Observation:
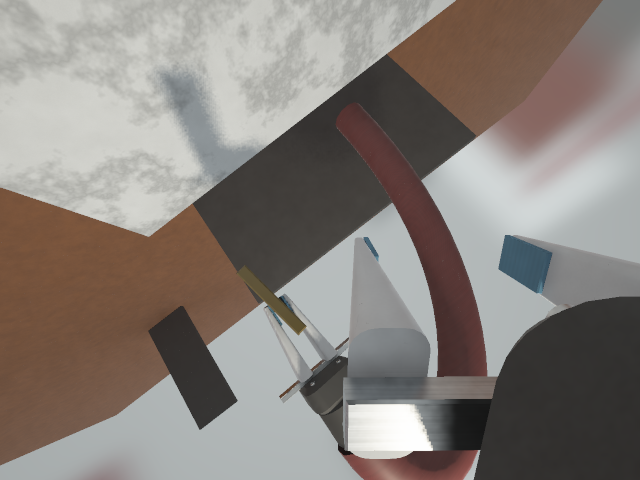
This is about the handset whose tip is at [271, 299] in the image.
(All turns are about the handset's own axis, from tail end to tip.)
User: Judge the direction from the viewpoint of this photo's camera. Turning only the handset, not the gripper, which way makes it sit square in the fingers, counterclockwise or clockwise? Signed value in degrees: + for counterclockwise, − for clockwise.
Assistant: -11
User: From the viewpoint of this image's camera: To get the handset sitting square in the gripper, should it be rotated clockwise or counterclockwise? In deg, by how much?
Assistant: clockwise, 11°
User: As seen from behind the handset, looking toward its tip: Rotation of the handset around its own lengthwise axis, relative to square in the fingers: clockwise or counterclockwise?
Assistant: clockwise
